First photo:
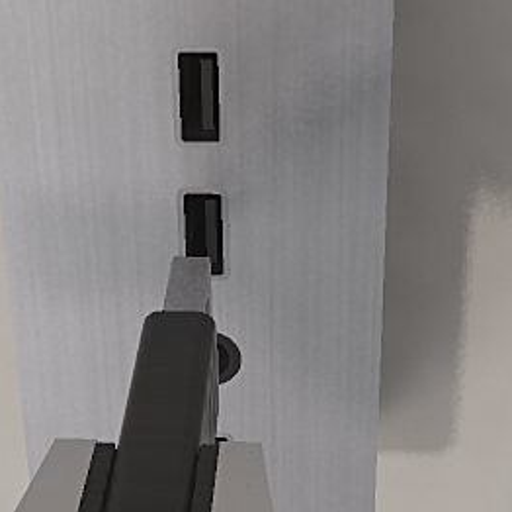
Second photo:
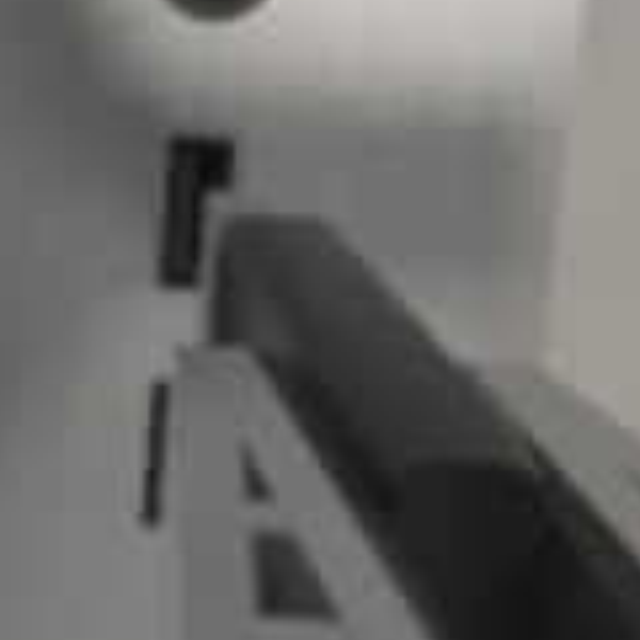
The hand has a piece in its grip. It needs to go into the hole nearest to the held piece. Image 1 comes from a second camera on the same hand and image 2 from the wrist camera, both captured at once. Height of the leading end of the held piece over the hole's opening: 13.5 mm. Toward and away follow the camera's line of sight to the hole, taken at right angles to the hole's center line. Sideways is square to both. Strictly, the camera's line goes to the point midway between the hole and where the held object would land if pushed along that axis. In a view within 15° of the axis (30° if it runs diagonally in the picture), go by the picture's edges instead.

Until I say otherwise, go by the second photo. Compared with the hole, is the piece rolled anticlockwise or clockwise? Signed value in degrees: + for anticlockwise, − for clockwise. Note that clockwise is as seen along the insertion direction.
0.0
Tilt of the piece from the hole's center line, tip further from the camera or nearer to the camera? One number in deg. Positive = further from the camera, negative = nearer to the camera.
2.2
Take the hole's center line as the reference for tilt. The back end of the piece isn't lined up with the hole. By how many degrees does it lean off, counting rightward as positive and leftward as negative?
+1.5°
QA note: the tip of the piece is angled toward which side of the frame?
Left
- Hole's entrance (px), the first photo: (203, 234)
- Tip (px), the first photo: (193, 296)
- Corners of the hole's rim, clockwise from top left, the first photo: (183, 193), (221, 193), (223, 275), (186, 274)
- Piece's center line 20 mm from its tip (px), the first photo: (174, 415)
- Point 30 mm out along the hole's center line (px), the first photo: (177, 386)
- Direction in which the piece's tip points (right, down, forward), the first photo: [0.02, -0.46, 0.89]
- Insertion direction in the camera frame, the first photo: [0.02, -0.41, 0.91]
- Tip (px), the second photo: (232, 274)
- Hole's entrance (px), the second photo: (196, 214)
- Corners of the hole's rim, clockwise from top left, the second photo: (169, 135), (235, 138), (223, 292), (158, 288)
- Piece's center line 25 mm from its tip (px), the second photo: (320, 399)
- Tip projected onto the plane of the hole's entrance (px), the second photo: (196, 214)
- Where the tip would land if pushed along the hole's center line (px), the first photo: (203, 234)
